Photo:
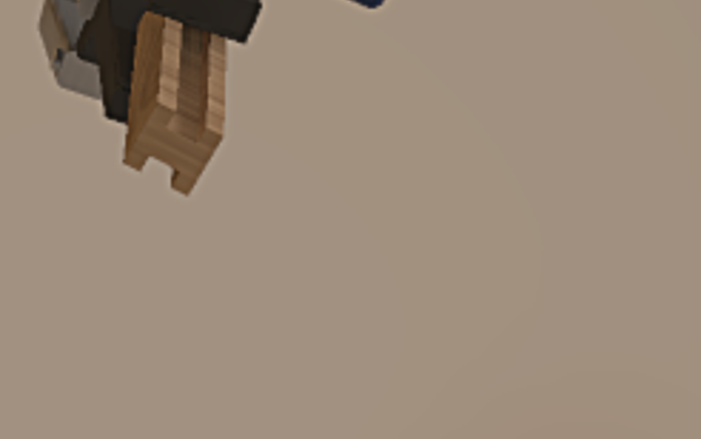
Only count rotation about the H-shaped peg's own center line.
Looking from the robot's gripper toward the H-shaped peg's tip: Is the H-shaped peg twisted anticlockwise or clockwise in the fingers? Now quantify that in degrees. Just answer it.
anticlockwise, 7.1°

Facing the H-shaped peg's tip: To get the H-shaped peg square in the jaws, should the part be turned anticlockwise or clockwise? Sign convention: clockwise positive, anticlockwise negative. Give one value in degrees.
-7.1
